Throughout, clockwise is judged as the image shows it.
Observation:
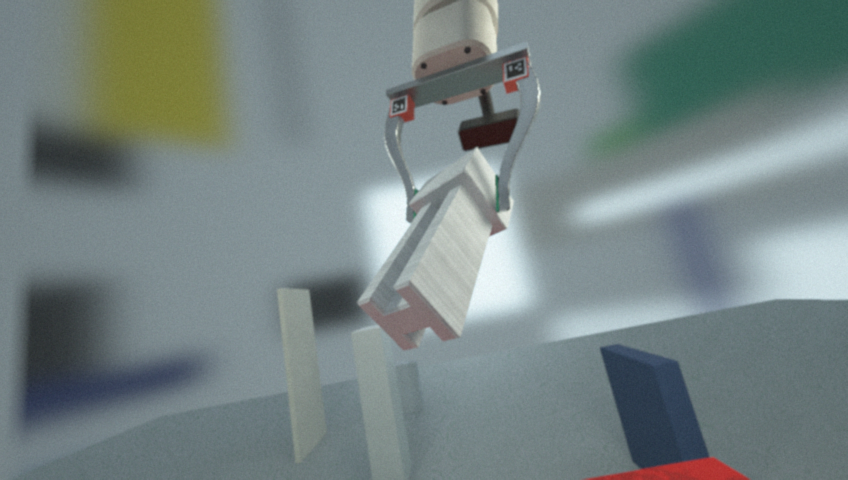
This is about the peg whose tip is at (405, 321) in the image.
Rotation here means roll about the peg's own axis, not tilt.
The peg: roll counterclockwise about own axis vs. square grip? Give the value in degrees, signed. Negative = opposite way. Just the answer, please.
+22
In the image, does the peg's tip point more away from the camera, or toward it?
Toward
